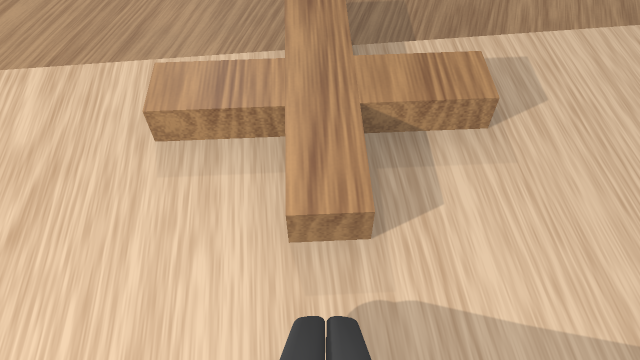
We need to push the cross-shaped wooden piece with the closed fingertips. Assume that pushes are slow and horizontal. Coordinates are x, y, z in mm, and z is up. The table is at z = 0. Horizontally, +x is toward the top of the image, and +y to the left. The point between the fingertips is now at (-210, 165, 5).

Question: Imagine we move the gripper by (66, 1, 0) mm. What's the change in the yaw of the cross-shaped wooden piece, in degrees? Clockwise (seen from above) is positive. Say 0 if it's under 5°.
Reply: 0
